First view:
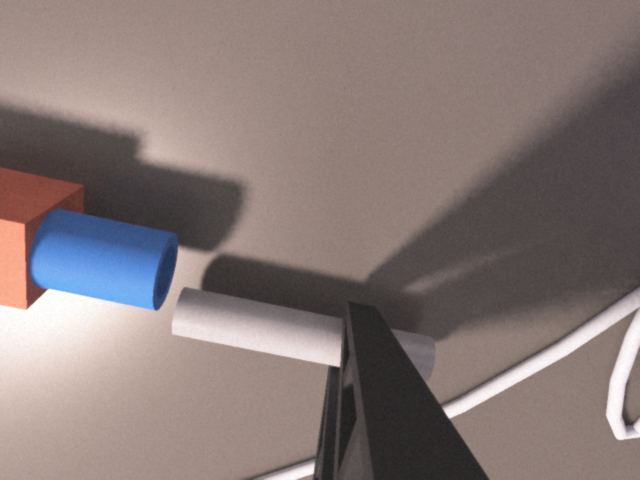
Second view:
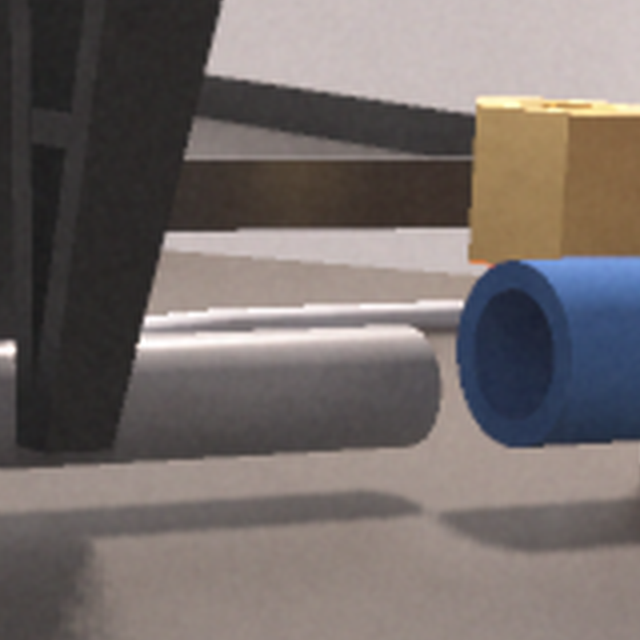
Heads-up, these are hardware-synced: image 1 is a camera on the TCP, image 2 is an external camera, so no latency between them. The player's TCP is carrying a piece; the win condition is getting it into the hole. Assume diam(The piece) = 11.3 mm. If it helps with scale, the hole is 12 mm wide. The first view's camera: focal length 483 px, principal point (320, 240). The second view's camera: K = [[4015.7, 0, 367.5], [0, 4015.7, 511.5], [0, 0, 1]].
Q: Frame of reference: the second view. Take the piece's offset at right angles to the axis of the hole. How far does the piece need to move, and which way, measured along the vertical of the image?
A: 2.5 mm toward the top

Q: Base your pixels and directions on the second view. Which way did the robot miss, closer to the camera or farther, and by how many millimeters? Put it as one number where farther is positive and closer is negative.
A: +12.9 mm

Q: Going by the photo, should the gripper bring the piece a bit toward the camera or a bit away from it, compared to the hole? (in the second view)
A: A bit toward the camera, 12.9 mm.

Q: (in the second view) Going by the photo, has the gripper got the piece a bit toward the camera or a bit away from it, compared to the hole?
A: A bit away from the camera, 12.9 mm.
